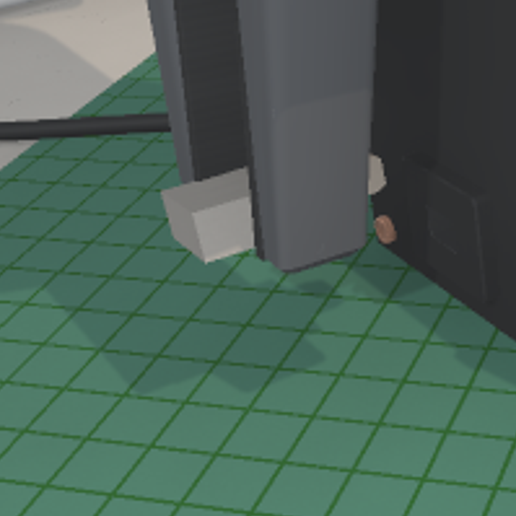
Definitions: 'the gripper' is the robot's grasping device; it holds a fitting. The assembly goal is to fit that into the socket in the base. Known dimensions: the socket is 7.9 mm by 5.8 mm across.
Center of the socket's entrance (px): (442, 229)
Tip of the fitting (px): (375, 167)
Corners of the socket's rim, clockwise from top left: (427, 205), (453, 223), (457, 253), (431, 235)
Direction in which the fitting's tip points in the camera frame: [0.83, -0.30, 0.46]
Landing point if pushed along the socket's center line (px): (416, 152)
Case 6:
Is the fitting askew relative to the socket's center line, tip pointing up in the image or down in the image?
Down
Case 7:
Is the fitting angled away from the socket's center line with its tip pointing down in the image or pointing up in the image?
Down
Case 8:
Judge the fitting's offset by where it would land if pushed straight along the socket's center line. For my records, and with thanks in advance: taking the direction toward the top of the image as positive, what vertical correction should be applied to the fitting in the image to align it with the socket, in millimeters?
-13.3 mm
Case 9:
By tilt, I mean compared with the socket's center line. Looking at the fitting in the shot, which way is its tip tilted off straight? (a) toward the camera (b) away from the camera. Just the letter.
a
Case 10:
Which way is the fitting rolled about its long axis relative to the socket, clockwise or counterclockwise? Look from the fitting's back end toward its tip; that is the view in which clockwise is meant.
Counterclockwise
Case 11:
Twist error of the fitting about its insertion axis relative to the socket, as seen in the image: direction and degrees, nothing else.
counterclockwise 12°
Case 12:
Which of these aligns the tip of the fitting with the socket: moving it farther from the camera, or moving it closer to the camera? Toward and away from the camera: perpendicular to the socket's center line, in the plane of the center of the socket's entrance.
Farther
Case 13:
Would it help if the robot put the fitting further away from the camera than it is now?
Yes
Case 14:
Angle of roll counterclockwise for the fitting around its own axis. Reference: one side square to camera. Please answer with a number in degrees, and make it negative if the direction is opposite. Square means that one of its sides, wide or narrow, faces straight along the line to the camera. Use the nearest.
-16
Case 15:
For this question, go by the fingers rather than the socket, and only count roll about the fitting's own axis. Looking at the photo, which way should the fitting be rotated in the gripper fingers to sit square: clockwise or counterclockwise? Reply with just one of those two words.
clockwise
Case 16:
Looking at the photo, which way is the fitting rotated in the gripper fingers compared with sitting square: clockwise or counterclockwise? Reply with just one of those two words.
counterclockwise
